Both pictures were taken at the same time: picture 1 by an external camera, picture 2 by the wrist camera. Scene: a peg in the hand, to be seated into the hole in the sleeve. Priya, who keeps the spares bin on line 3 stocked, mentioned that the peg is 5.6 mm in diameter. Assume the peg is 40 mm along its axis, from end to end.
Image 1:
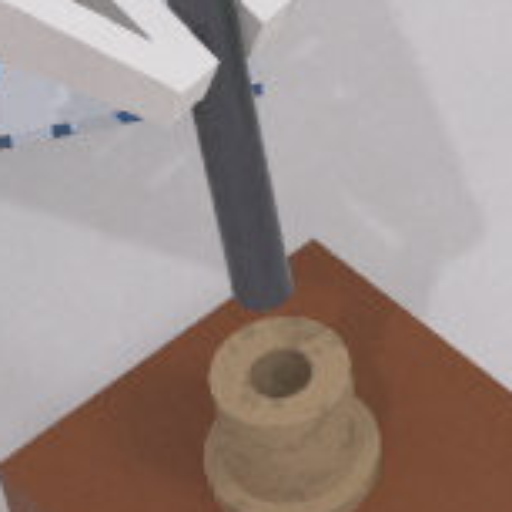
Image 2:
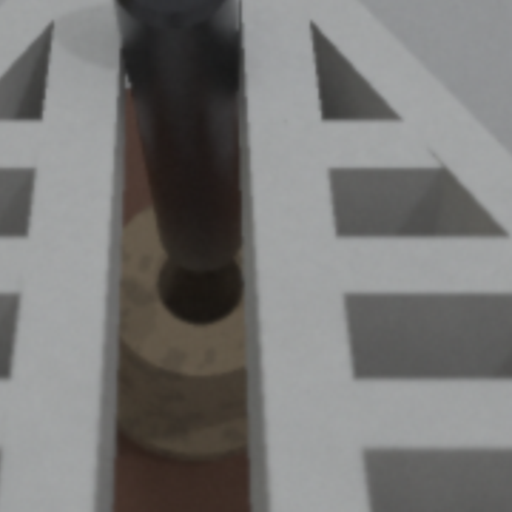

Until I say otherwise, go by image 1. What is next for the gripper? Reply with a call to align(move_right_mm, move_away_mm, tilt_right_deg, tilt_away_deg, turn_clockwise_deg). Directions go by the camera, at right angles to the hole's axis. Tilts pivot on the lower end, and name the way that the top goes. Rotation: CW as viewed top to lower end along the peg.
align(0.4, -0.4, 2, -6, 0)
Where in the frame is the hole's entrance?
(279, 370)
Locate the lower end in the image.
(263, 294)
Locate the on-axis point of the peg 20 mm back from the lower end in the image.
(227, 126)
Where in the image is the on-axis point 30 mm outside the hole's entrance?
(245, 148)
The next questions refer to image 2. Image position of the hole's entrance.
(200, 282)
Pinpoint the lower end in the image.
(202, 231)
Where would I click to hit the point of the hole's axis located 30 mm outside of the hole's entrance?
(205, 82)
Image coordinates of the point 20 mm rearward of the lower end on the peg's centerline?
(189, 125)
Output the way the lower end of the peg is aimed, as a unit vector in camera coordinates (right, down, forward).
[0.04, 0.35, 0.94]
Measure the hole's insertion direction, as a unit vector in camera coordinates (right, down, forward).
[0.00, 0.45, 0.89]
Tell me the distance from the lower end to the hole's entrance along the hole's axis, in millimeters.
10.5
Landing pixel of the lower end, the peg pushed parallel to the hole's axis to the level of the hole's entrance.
(200, 290)
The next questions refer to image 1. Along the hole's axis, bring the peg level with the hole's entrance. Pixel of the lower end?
(275, 367)
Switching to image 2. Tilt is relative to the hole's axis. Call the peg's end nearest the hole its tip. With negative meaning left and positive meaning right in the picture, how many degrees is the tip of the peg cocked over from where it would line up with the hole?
2°
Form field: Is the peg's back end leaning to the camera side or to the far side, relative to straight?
The back end leans 6° to the camera side.
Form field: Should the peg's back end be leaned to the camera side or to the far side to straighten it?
The back end should be leaned 6° to the far side.
